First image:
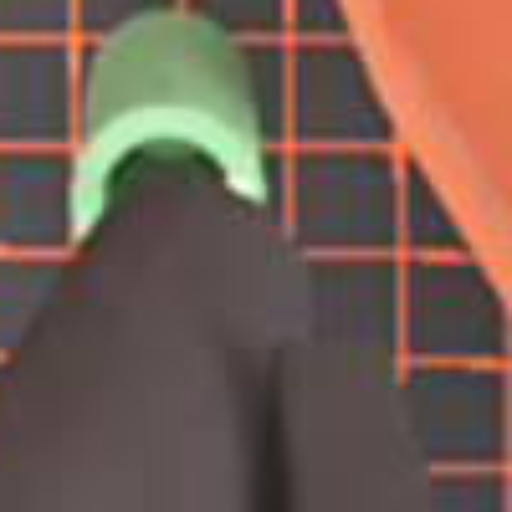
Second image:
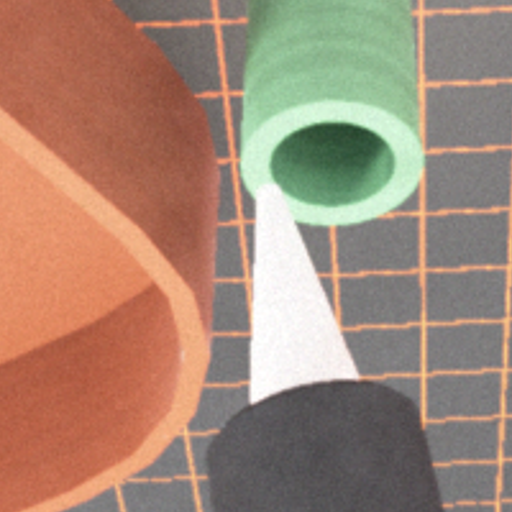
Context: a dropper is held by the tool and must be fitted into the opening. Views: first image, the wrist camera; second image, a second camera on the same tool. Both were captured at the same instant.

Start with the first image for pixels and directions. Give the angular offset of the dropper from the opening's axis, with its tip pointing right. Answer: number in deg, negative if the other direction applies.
+9
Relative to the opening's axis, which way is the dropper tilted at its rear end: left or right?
left
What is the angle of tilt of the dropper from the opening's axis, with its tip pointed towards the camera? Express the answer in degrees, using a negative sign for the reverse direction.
-6
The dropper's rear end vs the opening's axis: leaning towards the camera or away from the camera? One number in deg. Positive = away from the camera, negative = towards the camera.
-6
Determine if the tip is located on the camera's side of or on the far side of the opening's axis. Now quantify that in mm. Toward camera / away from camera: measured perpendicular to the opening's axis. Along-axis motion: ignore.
camera's side, 1.5 mm
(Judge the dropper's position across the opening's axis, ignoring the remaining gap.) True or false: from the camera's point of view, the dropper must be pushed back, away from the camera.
True
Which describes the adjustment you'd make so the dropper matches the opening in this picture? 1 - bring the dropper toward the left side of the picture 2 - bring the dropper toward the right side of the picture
1
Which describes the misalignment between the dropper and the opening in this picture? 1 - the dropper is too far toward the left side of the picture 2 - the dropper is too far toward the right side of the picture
2
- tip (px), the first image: (236, 191)
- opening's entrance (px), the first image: (167, 201)
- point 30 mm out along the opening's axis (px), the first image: (163, 388)
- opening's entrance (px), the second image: (332, 165)
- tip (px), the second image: (268, 190)
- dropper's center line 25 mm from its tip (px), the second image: (315, 448)
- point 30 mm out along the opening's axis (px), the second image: (338, 465)
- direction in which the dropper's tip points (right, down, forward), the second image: [-0.21, -0.68, 0.70]
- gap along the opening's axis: 1.3 mm
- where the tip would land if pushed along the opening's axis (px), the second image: (269, 179)
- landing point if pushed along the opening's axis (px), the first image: (235, 184)
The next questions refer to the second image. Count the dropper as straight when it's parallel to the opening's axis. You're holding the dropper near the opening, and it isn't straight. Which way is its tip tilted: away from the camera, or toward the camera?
toward
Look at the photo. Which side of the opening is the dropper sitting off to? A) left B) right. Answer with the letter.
A
